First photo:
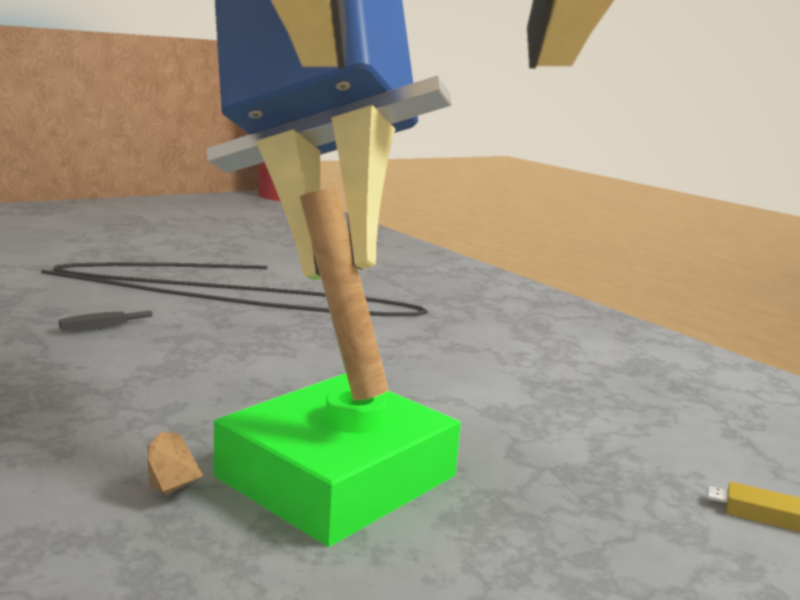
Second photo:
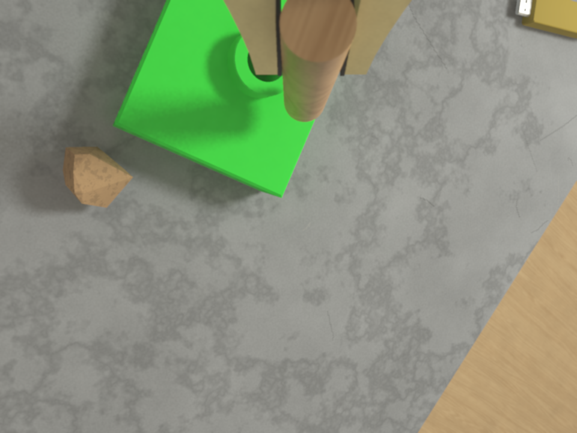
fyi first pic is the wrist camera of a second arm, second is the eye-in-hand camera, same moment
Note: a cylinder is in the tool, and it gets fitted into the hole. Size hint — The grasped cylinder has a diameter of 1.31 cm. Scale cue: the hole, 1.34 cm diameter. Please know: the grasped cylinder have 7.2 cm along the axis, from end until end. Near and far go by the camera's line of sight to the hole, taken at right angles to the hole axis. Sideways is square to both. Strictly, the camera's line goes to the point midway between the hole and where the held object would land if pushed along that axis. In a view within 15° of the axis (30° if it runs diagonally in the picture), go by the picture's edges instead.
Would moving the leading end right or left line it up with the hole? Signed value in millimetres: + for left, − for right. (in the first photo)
5.0

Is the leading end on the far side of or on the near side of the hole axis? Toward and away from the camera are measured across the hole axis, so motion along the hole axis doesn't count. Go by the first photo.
near side

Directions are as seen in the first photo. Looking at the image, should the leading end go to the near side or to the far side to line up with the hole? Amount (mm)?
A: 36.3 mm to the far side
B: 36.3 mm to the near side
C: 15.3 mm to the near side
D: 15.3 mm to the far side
D

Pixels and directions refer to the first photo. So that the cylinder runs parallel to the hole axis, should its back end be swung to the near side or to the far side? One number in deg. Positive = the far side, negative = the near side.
-12

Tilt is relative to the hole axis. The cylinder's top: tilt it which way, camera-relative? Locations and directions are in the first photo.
Toward the camera.

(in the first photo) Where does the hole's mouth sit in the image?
(356, 398)

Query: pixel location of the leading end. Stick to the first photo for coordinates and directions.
(370, 393)

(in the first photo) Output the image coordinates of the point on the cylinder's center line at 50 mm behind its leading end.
(334, 254)

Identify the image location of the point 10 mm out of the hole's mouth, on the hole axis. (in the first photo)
(357, 372)

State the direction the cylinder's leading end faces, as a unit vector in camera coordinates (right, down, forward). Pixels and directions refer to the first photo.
[0.24, 0.97, 0.09]

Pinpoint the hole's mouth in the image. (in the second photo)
(267, 60)

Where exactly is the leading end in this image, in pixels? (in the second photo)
(304, 101)

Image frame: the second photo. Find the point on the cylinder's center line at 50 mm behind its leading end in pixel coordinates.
(312, 58)

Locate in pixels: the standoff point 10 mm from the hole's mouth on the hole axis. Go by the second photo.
(277, 55)

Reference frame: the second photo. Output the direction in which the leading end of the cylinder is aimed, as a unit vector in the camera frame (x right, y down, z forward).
[0.00, -0.05, 1.00]

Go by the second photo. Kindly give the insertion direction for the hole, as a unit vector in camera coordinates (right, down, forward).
[-0.36, -0.15, 0.92]

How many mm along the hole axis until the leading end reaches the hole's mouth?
8.8 mm

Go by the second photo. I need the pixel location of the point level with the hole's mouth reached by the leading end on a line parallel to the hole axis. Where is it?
(294, 103)

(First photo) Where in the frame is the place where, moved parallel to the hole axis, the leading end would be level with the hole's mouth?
(369, 416)
